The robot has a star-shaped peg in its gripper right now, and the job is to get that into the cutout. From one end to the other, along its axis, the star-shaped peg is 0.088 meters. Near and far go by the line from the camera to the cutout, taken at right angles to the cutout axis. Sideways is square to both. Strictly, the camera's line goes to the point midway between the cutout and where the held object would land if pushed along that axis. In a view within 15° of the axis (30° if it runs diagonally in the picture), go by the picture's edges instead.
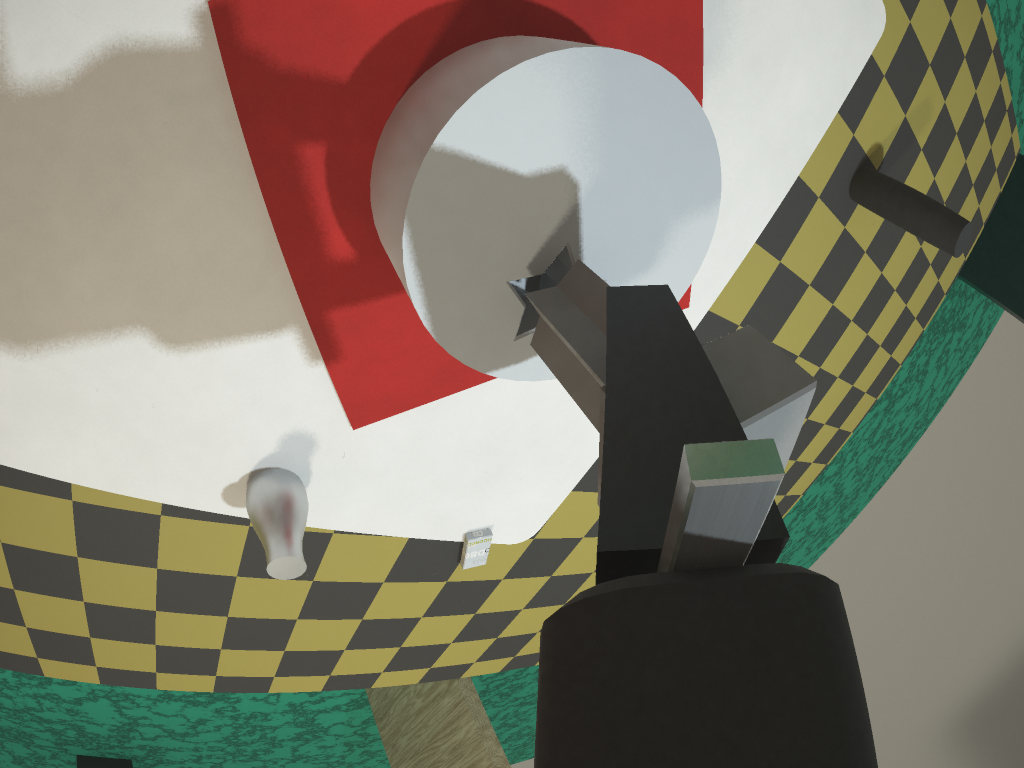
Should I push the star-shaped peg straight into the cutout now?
Yes. It's lined up and straight, so push it straight in.

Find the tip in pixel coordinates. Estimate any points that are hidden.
[566, 306]

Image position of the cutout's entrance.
[555, 297]

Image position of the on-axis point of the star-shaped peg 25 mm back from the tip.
[603, 345]

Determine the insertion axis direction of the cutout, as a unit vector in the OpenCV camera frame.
[-0.39, -0.56, 0.73]

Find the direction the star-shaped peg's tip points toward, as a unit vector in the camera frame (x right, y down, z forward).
[-0.40, -0.56, 0.72]

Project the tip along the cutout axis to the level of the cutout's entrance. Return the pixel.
[556, 296]

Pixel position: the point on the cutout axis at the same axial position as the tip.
[565, 307]
